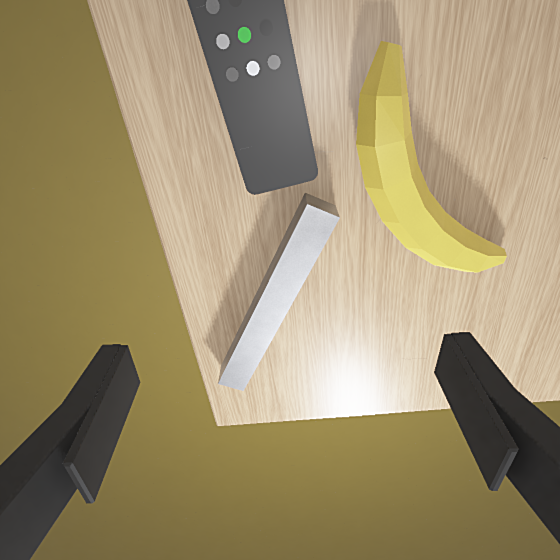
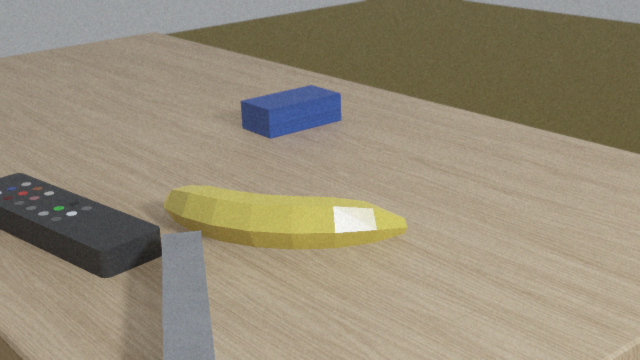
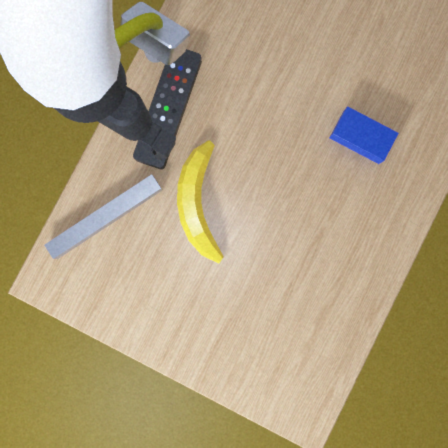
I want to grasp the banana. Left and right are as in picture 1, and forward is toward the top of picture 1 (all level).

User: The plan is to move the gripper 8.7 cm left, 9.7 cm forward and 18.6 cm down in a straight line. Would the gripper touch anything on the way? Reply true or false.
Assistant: true
